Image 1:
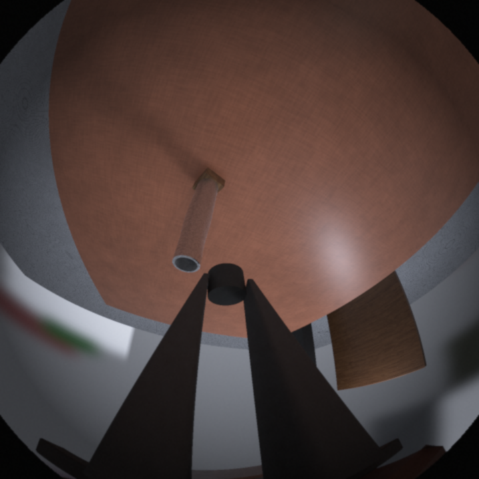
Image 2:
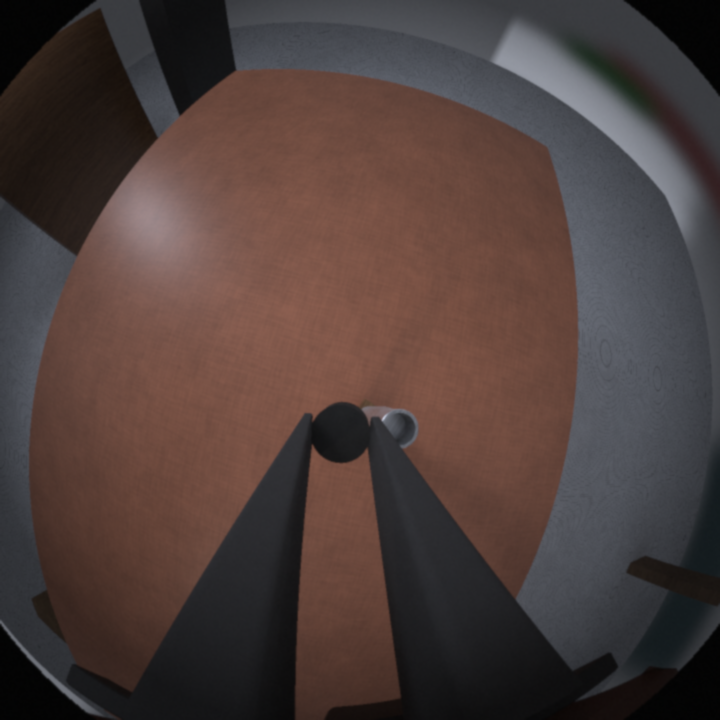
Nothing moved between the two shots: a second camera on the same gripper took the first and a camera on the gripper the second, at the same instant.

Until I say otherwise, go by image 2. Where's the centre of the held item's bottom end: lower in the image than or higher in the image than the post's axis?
Higher

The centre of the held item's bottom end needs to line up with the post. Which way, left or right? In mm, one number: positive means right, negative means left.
28.4

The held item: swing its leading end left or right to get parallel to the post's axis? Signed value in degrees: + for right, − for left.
-7

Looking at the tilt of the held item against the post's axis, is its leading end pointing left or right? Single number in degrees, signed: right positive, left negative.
7

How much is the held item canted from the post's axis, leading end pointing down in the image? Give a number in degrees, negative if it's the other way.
-5
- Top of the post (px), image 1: [185, 264]
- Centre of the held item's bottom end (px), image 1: [225, 274]
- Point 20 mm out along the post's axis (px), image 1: [180, 289]
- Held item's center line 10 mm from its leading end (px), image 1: [226, 286]
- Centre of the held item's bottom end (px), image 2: [342, 427]
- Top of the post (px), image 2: [399, 429]
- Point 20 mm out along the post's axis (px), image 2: [411, 432]
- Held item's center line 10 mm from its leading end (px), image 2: [341, 431]
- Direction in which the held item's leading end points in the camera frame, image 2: [0.01, 0.07, 1.00]
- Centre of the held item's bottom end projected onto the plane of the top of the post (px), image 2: [342, 427]
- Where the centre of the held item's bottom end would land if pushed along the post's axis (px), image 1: [225, 270]

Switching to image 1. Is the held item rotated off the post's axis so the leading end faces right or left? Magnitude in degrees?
6° left

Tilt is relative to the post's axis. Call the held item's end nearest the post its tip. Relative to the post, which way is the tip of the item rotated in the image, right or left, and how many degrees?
Left, 6 degrees
